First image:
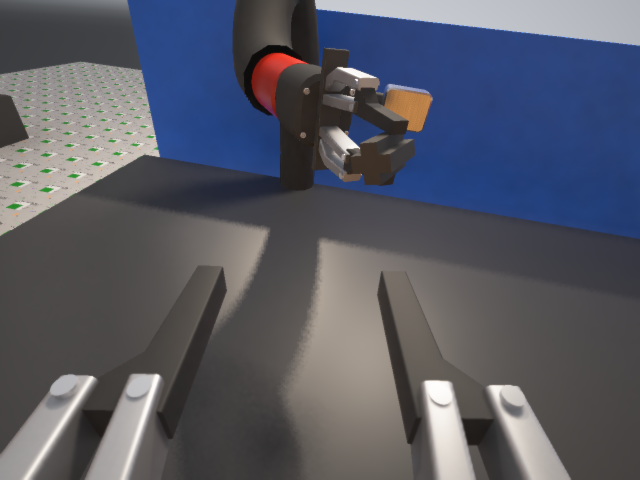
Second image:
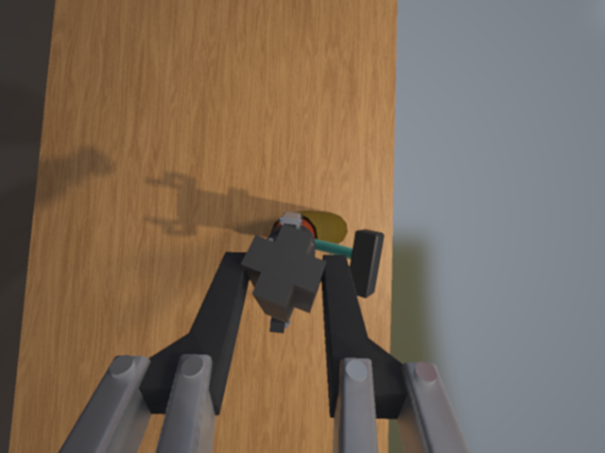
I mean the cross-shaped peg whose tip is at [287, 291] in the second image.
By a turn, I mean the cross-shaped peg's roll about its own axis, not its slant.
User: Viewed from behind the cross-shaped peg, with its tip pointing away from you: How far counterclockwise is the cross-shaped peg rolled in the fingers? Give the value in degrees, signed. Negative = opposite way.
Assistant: -20

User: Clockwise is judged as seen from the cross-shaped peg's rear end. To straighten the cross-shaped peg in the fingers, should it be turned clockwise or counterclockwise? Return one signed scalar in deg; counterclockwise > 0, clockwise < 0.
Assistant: 20

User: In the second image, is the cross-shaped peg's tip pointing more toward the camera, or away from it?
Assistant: away
